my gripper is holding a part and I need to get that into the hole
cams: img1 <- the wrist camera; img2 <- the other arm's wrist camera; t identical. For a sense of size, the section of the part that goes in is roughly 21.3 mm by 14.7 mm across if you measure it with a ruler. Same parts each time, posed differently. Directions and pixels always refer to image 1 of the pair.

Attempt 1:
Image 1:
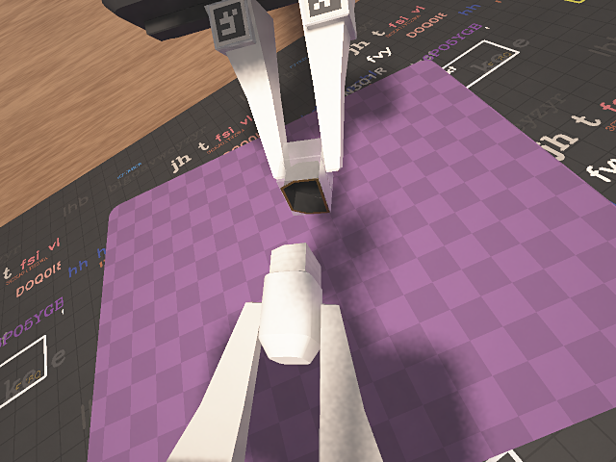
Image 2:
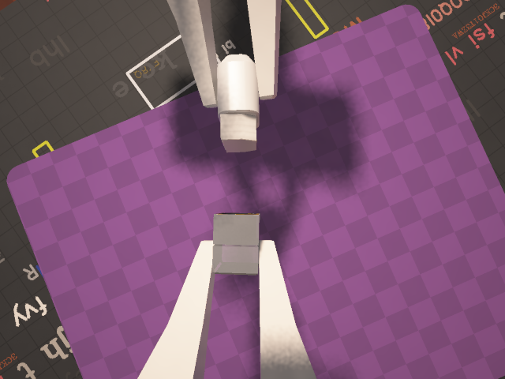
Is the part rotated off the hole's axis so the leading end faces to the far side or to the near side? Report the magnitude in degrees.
Near side, 1.3 deg
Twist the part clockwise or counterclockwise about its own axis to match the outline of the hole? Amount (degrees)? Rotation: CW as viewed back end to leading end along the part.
Clockwise, 1.6 deg
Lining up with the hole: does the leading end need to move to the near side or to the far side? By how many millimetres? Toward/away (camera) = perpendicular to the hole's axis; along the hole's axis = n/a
Far side, 2 mm
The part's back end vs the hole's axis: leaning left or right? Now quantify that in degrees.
Right, 3.7 deg
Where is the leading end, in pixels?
x=296, y=256
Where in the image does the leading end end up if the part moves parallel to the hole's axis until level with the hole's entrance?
x=304, y=195
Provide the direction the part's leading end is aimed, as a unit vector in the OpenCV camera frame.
[0.03, -0.87, 0.49]

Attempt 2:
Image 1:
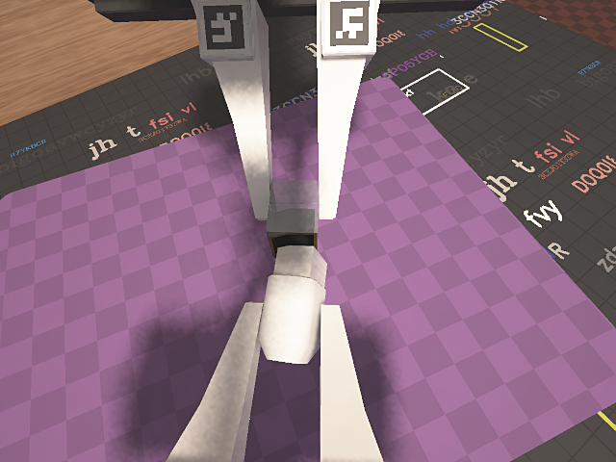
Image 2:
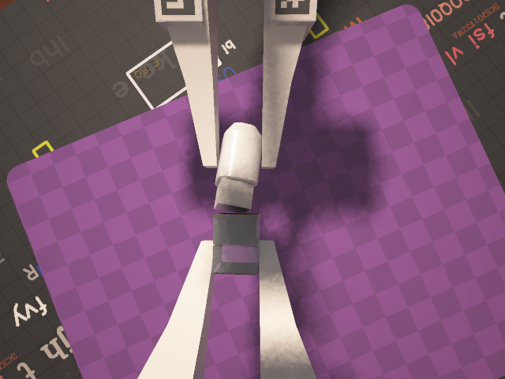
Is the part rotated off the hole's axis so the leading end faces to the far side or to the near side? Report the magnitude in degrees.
Near side, 9.6 deg
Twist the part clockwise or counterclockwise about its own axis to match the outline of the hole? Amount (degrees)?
Clockwise, 14.2 deg
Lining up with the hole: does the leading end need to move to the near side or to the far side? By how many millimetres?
Near side, 1 mm
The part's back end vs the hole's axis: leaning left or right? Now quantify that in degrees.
Left, 5.0 deg
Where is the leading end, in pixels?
x=302, y=254
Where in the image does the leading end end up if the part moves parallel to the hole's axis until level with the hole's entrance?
x=302, y=249
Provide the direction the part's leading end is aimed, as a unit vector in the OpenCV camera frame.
[0.13, -0.93, 0.34]

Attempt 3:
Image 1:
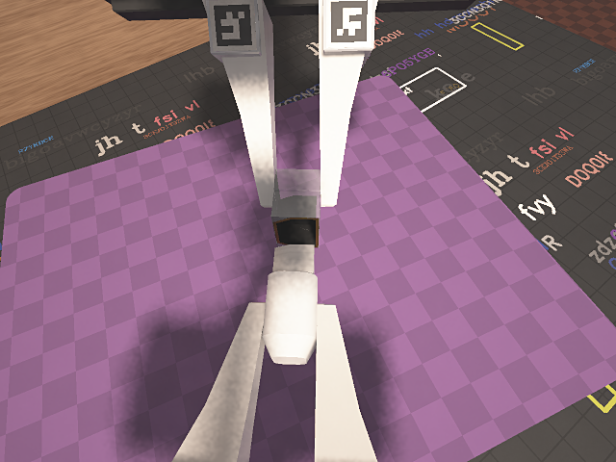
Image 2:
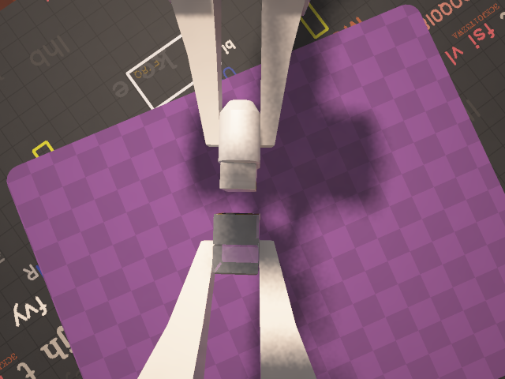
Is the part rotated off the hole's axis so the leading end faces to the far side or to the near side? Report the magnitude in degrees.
0.0 deg
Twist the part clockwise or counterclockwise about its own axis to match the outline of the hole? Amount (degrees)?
0.0 deg
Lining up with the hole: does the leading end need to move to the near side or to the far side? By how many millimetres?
0 mm
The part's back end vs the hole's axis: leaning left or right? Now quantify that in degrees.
0.0 deg
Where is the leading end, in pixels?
x=295, y=256
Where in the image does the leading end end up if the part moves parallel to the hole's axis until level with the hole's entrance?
x=296, y=233
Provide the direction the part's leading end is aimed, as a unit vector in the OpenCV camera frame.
[0.03, -0.87, 0.49]

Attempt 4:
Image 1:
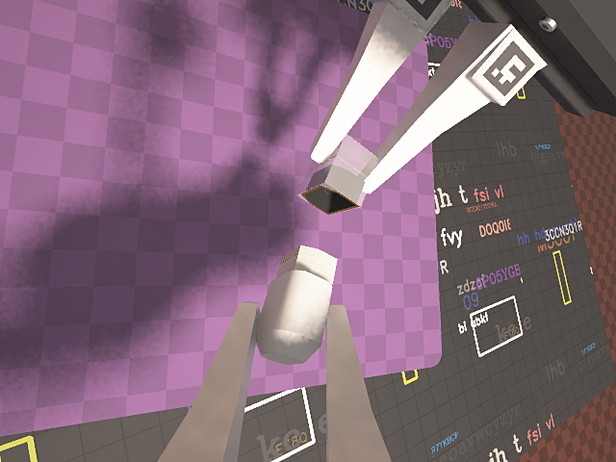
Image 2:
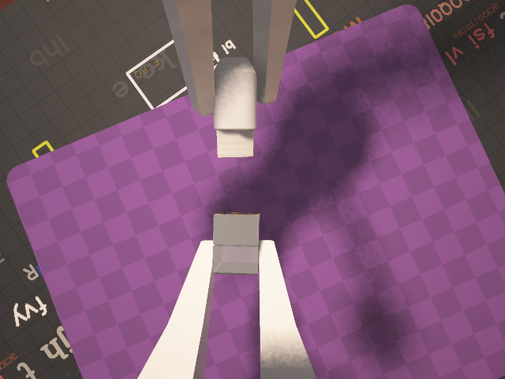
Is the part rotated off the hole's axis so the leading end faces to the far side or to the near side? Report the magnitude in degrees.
Far side, 15.3 deg
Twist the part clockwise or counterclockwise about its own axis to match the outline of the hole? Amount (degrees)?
Clockwise, 1.3 deg
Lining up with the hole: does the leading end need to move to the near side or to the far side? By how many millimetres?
Far side, 1 mm
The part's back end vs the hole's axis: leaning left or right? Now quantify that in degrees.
Right, 7.8 deg
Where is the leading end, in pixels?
x=306, y=258
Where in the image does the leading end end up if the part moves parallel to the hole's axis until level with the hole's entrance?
x=330, y=201
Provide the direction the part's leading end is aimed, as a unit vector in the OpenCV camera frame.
[0.21, -0.83, 0.52]
